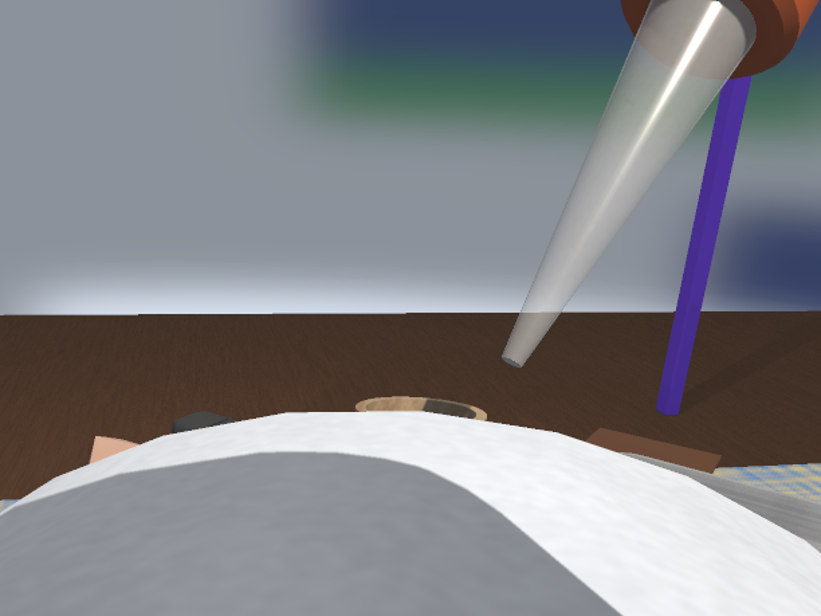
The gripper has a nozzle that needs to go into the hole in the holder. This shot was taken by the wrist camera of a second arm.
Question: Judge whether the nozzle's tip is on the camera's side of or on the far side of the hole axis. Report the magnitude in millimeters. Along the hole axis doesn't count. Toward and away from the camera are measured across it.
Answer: camera's side, 22.3 mm
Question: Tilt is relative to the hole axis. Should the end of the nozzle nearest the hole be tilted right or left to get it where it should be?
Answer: right
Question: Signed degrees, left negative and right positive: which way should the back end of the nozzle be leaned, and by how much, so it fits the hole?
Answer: -24°
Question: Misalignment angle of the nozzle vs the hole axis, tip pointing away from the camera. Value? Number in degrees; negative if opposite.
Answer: -20
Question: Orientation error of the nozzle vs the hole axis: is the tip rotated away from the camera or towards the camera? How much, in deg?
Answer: towards, 20°
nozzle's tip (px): [511, 362]
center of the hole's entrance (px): [420, 410]
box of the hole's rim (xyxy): [365, 398, 476, 423]
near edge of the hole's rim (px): [417, 422]
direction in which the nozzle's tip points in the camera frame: [-0.49, 0.87, -0.02]
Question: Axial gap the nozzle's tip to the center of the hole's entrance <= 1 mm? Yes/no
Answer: no
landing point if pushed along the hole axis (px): [500, 459]
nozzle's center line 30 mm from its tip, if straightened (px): [545, 46]
